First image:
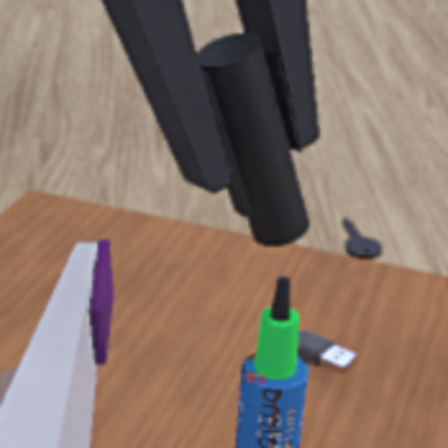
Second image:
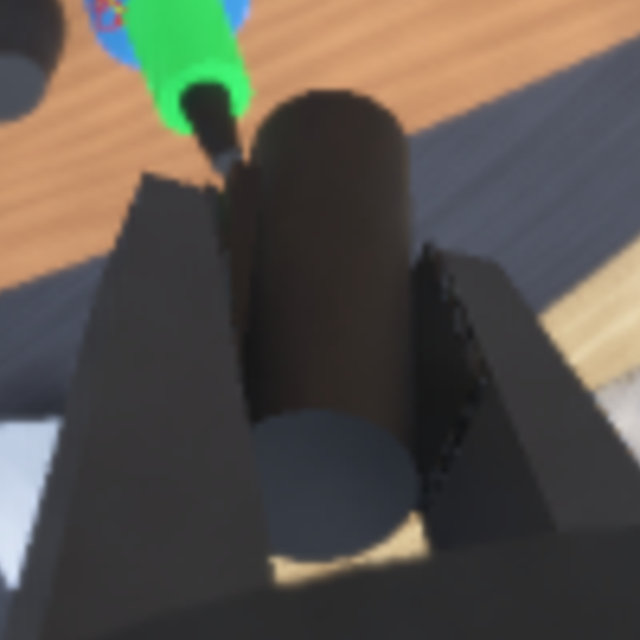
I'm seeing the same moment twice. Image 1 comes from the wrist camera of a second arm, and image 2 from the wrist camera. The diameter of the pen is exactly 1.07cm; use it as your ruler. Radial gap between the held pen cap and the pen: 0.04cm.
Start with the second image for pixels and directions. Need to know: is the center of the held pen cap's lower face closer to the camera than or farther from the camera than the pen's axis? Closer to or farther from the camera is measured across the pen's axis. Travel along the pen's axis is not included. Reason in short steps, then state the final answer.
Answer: The second image: leading end at [329, 155], pen at [228, 164]
The first image: leading end at [281, 229], pen at [284, 279]
Let g be the gap along the axis, d the offset away from the second image's camera, and s the offset to the right in the second image
s ≈ 9.1 mm
In the second image it looks 2.5 mm out along the axis: 0.68 g + 0.74 d - 0.02 s = 2.5
In the first image it looks 12.2 mm out along the axis: 0.86 g - 0.12 d + 0.49 s = 12.2
Solving: g = 8.4 mm, d = -4.1 mm
So: Closer
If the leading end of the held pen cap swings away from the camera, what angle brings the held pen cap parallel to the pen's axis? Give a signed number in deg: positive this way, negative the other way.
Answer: -16
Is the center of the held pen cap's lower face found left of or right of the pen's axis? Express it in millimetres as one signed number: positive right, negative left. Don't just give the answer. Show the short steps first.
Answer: Leading end at [329, 155], pen at [228, 164]
Gap along the axis ≈ 8.5 mm
Pushed straight on, it lands at [305, 101]
Its miss has a component of 95.3 px right
Scale that way ≈ 10.48 px/mm
Offset = 95.3 / 10.48 = 9.1 mm
So: 9.1
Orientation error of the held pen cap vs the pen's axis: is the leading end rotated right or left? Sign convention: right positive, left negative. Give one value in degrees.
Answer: 13
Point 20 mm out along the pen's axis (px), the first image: [291, 205]
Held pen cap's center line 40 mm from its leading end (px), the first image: [239, 88]
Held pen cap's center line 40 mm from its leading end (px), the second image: [318, 410]
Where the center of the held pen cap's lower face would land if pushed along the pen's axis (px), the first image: [278, 259]
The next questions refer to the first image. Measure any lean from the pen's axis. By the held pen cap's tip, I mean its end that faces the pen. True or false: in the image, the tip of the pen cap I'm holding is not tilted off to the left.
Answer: True
